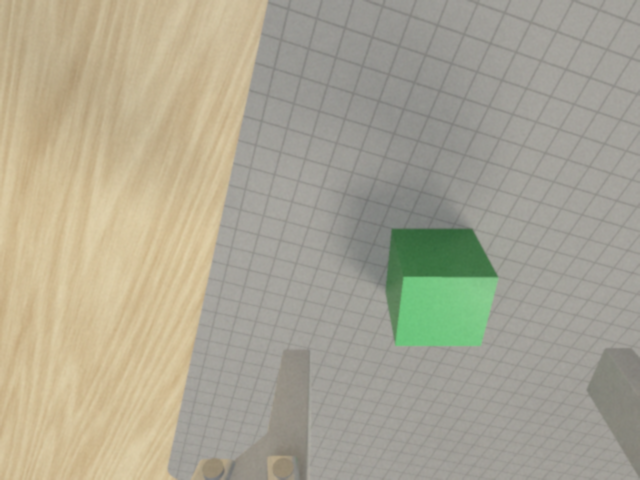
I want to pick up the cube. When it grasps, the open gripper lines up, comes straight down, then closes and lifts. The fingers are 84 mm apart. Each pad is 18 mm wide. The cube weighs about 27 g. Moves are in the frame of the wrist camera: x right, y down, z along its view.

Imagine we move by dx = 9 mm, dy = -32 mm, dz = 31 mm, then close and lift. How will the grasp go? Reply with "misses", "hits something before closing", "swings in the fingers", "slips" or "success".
success
